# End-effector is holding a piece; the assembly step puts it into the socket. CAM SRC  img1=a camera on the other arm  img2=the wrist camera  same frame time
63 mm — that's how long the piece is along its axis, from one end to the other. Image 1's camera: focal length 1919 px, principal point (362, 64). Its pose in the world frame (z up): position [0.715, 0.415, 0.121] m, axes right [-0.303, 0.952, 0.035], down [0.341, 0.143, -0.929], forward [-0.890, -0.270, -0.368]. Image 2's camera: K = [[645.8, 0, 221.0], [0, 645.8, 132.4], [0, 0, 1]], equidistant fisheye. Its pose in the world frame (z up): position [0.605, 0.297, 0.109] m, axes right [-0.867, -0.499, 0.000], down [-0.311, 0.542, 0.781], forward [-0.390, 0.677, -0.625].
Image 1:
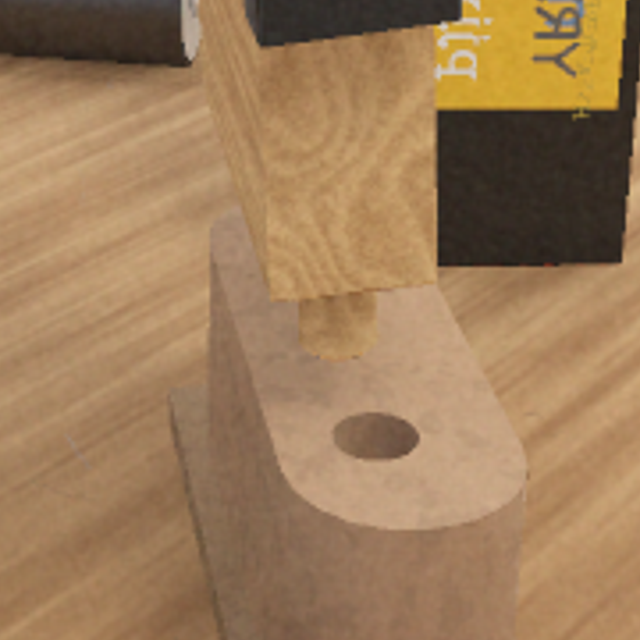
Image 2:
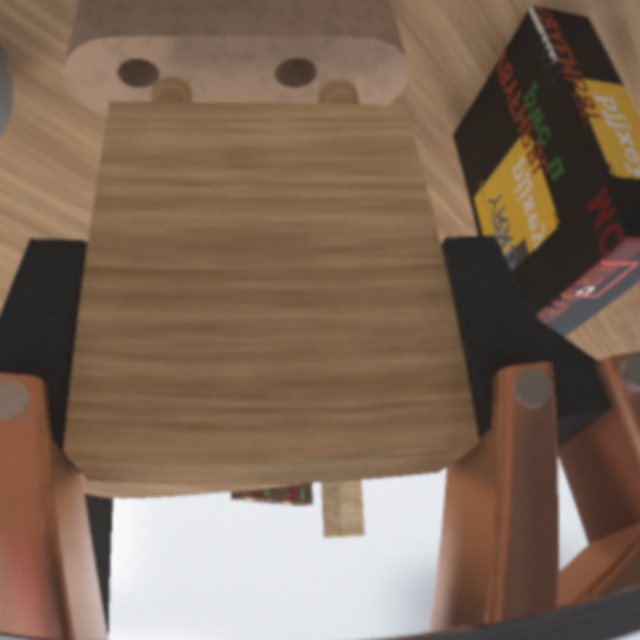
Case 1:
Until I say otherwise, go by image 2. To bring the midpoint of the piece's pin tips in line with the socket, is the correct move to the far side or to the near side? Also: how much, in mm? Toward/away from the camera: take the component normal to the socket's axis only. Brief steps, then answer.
Image 2: leading end at (255, 90), socket at (217, 73)
Image 1: leading end at (311, 270), socket at (342, 355)
Let g be the gap along the axis, d the offset away from image 2's camera, and s the offset to the right in image 2
s ≈ 6.5 mm
In image 2 it looks 2.8 mm out along the axis: 0.72 g + 0.69 d - 0.03 s = 2.8
In image 1 it looks -3.2 mm across the axis (right is positive): 0.97 d - 0.25 s = -3.2
Solving: g = 5.7 mm, d = -1.6 mm
=> 1.6 mm to the far side
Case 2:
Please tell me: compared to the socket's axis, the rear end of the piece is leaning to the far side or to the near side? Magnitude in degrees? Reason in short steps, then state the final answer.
If it were straight, the piece would be seen about 48° from end-on
It's seen about 44° from end-on
Its rear end leans 48 - 44 = 4° to the near side, so its leading end points to the far side
=> 4° to the near side
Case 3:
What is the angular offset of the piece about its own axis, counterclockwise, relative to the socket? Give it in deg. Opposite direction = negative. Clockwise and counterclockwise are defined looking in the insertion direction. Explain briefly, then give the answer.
Across its leading end, its midline runs from (152, 89) to (355, 91)
Matched to the socket, that would run from (152, 90) to (355, 90)
So it's rolled about 1° clockwise
=> -1
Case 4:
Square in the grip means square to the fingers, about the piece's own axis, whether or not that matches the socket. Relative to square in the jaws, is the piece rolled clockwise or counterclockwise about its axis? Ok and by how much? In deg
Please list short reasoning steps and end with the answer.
Across its leading end, its midline runs from (152, 89) to (355, 91)
Square in the fingers, that would run from (152, 90) to (355, 90)
So it's rolled about 1° clockwise
=> 1° clockwise
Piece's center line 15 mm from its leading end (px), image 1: (306, 126)
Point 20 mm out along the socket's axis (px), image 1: (349, 161)
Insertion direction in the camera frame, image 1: [-0.03, 0.93, 0.37]
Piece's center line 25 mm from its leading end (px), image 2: (261, 210)
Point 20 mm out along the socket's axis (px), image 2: (216, 164)
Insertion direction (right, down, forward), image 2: [0.00, -0.78, 0.62]
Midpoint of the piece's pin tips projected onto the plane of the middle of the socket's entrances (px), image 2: (253, 66)
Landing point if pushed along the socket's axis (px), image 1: (310, 322)
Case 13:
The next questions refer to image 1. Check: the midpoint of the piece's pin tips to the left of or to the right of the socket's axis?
Left
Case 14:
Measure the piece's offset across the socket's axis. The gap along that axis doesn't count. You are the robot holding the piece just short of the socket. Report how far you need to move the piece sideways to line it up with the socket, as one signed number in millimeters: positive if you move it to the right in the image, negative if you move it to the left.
+3.1 mm
